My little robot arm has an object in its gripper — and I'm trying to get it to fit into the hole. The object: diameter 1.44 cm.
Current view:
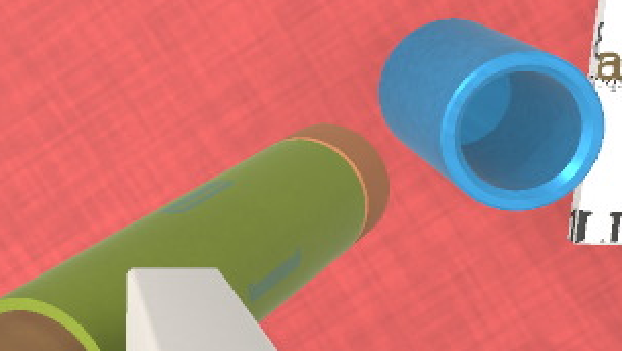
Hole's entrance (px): x=523, y=133
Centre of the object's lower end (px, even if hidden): x=331, y=182
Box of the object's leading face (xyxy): [281, 130, 383, 232]
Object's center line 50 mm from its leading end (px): x=150, y=306
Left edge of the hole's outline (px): x=462, y=133
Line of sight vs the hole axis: 23°
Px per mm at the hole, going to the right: 8.0
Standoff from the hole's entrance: 12 mm
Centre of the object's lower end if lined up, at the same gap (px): x=558, y=154
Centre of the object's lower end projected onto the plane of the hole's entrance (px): x=310, y=159
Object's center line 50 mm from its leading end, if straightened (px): x=464, y=326

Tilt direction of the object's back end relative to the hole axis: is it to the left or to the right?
Left

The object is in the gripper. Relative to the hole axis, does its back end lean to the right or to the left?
Left

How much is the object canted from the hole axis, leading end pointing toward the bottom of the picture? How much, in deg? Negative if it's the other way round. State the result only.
-1

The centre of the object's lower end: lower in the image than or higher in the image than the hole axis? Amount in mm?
Lower, 3 mm

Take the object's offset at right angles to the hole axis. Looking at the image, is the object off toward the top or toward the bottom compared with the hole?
It's off toward the bottom of the image.
